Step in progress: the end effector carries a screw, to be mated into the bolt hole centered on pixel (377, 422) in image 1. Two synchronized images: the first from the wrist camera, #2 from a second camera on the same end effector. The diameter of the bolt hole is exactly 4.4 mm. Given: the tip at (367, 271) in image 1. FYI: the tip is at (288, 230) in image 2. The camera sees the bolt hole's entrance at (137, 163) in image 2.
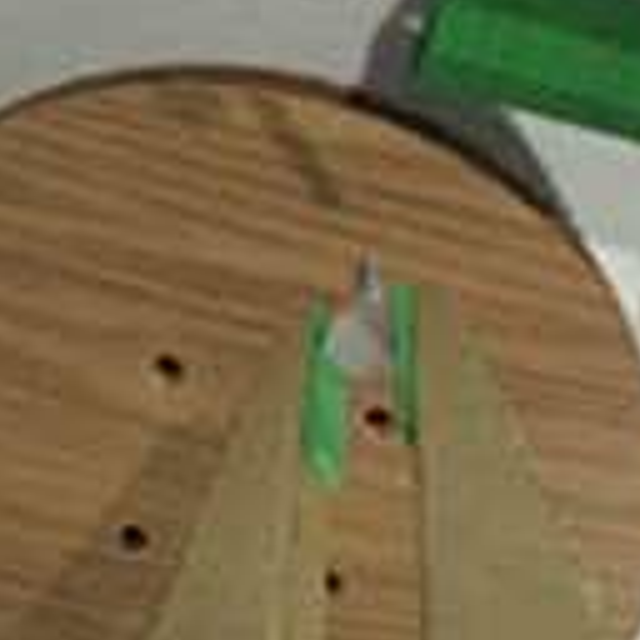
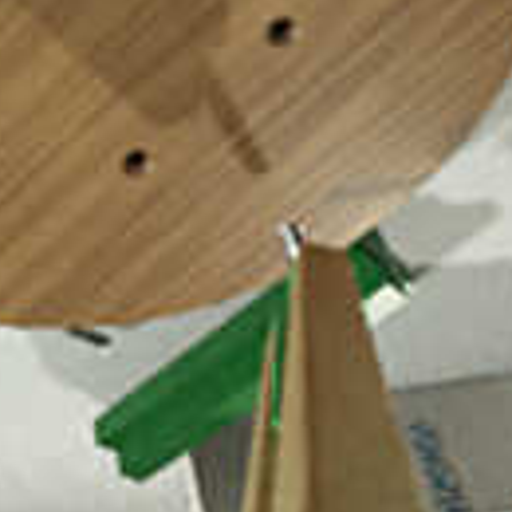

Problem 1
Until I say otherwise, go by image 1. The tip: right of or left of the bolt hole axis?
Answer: left
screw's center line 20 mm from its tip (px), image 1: (362, 331)
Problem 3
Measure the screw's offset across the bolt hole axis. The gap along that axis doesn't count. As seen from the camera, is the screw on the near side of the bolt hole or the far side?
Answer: near
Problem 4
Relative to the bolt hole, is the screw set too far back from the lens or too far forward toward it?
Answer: Too far forward toward the lens, 29 mm.
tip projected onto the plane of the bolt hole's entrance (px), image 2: (279, 204)
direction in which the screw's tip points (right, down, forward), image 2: [-0.26, -0.57, 0.78]
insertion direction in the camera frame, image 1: [0.02, -0.21, 0.98]
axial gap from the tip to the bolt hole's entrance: 7 mm
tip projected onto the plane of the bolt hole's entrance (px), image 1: (368, 253)
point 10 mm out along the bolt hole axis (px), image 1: (375, 454)
